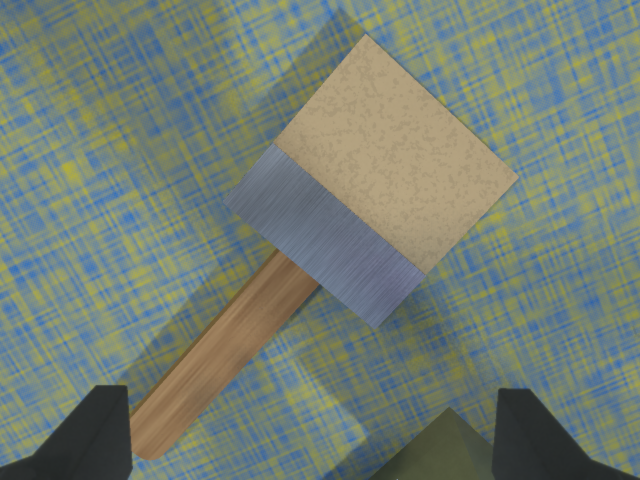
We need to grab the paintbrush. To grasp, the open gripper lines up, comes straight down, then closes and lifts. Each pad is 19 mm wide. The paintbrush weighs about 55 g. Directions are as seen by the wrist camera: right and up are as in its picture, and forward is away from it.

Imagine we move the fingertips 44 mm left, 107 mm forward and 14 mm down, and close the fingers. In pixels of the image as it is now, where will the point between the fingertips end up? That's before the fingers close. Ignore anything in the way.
(196, 381)

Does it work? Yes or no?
Yes

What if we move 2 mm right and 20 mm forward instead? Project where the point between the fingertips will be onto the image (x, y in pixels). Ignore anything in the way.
(323, 404)

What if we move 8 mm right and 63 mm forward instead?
(341, 366)

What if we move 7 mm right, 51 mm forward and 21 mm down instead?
(341, 451)

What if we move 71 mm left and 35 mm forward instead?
(34, 388)
